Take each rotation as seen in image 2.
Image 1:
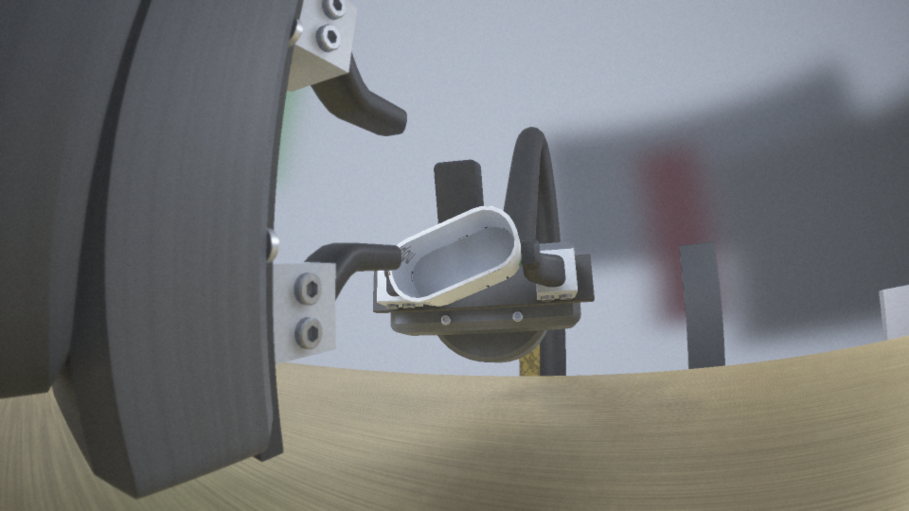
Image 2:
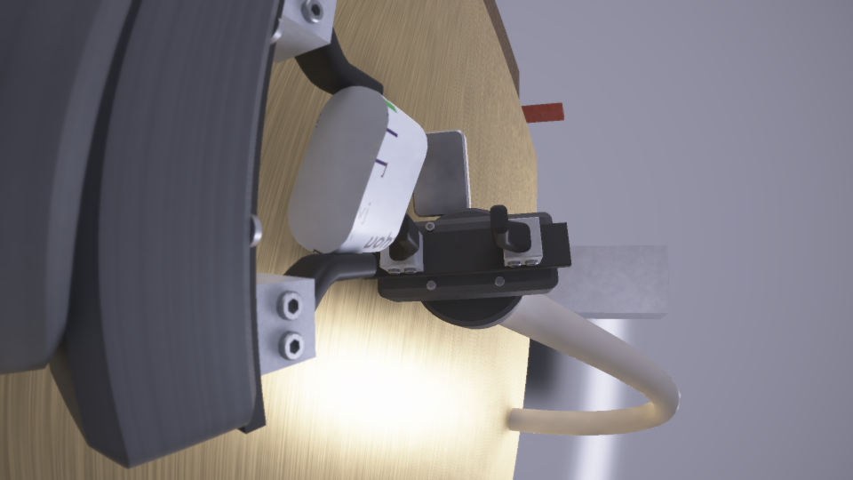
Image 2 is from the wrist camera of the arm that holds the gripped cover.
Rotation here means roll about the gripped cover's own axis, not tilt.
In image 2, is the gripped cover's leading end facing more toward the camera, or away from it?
Away
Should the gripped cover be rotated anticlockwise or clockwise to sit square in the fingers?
Anticlockwise
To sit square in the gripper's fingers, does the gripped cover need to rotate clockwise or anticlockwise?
Anticlockwise
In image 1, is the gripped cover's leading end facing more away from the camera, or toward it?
Toward
